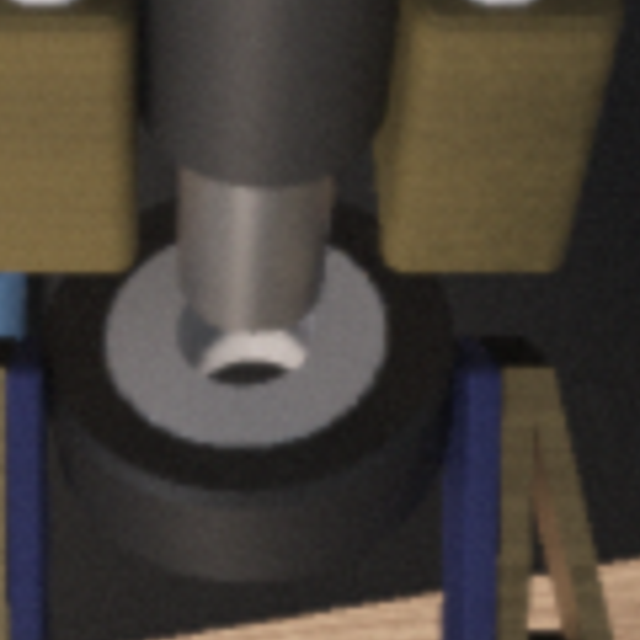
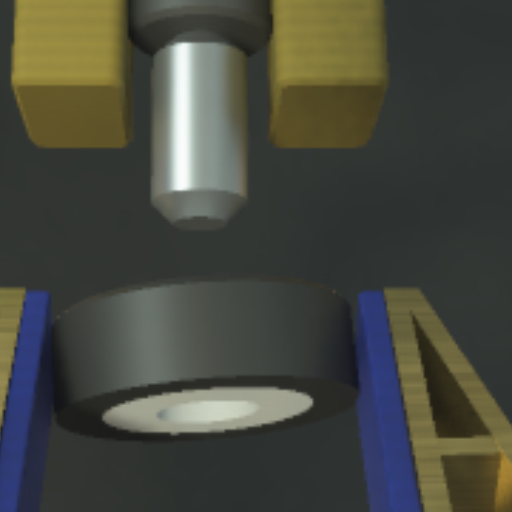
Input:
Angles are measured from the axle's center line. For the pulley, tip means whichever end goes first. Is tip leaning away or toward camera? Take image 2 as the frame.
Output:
away
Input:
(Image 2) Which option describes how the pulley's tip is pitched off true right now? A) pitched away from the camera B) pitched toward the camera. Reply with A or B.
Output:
A
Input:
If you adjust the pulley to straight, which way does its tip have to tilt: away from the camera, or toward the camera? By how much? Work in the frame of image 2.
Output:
Toward the camera, 4 degrees
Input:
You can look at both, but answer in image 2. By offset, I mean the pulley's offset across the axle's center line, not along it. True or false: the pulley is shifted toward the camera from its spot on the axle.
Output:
False
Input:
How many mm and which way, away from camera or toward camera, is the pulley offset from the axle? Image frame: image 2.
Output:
3.1 mm away from the camera.
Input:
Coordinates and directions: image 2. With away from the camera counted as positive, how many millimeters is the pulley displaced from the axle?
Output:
3.1 mm
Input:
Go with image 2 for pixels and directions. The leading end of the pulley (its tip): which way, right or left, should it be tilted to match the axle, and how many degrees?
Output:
Right, 4°
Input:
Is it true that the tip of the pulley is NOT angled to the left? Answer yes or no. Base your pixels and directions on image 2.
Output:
no
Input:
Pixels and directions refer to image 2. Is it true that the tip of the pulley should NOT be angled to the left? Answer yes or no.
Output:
yes
